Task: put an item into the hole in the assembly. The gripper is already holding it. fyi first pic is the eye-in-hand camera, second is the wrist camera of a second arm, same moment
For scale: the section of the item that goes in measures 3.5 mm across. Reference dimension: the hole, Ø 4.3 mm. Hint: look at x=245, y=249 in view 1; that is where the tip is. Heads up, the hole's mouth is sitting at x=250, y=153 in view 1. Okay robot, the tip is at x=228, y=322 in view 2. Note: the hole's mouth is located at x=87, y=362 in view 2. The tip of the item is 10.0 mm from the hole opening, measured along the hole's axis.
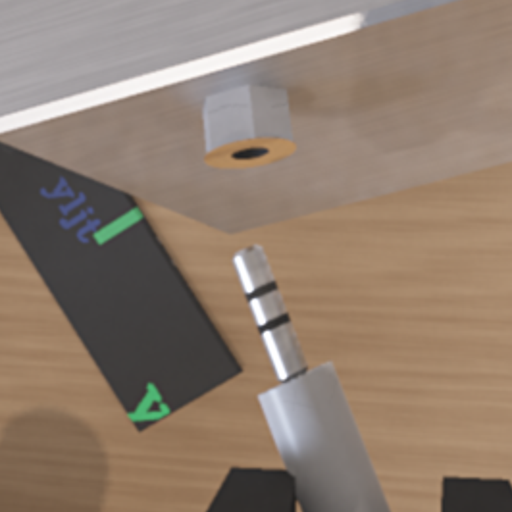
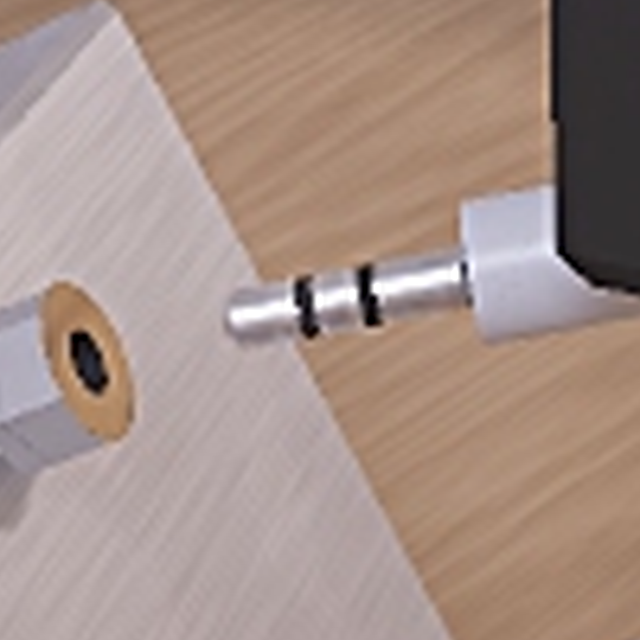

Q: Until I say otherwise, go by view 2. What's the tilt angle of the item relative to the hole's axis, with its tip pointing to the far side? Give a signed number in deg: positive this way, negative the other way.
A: -14
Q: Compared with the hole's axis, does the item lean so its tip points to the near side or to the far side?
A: Near side
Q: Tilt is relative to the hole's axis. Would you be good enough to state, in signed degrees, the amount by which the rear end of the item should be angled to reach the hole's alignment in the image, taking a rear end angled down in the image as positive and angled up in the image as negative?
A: -11°
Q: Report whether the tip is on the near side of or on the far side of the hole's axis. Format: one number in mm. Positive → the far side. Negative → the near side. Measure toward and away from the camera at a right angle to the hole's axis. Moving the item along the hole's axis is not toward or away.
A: -1.8
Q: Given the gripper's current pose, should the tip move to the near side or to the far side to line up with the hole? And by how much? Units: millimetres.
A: Far side, 1.8 mm
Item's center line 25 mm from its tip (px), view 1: x=336, y=485
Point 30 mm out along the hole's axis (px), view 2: x=552, y=172
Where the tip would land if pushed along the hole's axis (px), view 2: x=81, y=382
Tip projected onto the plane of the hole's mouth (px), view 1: x=235, y=158
